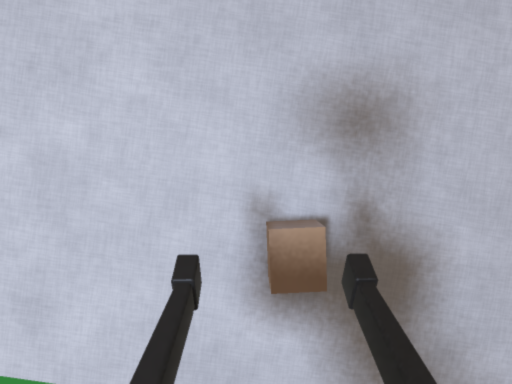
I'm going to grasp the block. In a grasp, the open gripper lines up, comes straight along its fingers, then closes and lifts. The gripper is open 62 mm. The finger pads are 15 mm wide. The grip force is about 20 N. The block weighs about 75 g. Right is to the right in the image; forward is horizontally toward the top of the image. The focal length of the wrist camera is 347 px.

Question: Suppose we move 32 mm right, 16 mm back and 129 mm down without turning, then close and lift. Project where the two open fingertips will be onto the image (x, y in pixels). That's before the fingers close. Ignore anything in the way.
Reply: (262, 243) and (339, 243)

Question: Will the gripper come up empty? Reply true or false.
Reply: false
